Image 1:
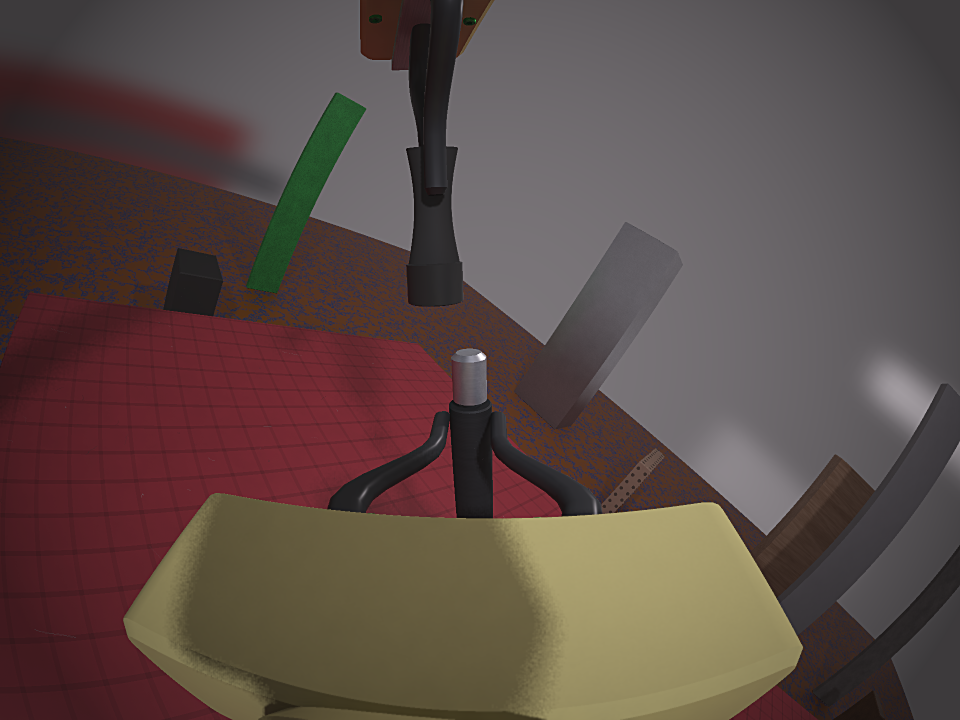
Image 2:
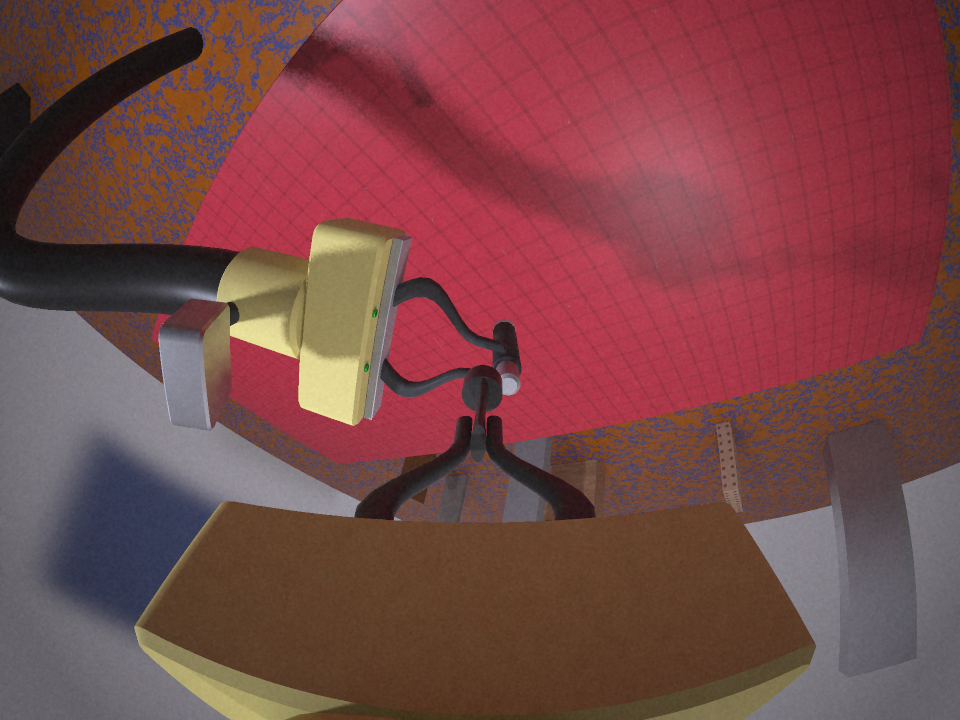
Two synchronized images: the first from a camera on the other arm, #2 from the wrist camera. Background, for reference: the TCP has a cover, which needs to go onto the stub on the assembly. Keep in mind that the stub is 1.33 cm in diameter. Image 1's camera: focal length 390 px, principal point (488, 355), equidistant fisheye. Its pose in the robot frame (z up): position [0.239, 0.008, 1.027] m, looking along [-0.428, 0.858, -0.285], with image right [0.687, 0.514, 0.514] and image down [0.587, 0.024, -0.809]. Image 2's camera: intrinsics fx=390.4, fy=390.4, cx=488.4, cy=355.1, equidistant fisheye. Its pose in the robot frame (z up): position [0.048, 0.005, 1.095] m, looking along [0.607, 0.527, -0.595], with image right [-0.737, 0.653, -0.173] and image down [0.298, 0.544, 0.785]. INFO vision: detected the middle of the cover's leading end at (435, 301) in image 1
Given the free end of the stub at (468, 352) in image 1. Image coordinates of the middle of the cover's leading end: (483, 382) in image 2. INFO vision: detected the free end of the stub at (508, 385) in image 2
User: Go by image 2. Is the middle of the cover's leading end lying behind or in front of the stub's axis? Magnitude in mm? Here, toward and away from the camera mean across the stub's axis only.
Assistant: In front, 13.2 mm

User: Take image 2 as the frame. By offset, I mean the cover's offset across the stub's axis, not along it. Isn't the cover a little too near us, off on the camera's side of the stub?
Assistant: Yes

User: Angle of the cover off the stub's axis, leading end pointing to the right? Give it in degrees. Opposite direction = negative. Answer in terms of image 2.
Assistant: 1
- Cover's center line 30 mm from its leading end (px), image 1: (432, 208)
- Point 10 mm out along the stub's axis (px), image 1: (467, 326)
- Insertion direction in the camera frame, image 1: [0.01, 0.95, 0.30]
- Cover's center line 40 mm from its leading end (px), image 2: (479, 429)
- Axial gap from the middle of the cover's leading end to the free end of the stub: 22.1 mm
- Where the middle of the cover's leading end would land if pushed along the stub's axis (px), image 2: (484, 363)
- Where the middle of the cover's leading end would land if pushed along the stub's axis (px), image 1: (439, 366)
